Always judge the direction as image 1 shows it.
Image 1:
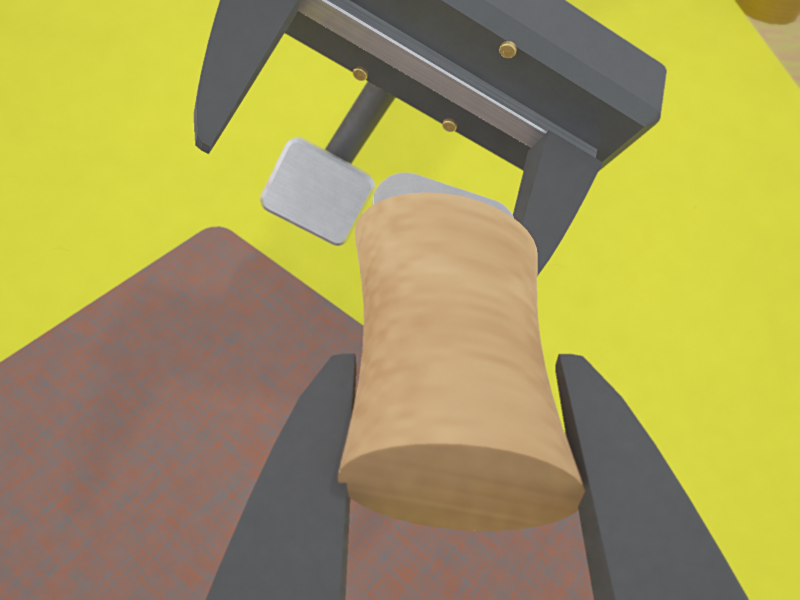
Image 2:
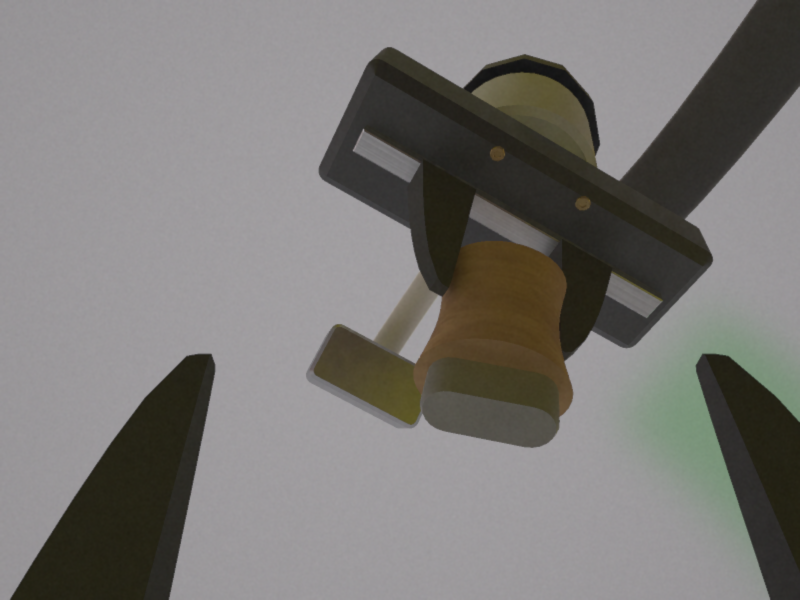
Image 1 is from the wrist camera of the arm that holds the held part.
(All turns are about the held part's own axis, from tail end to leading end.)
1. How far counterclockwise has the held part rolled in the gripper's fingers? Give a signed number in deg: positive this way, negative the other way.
-22
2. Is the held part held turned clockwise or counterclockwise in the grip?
clockwise
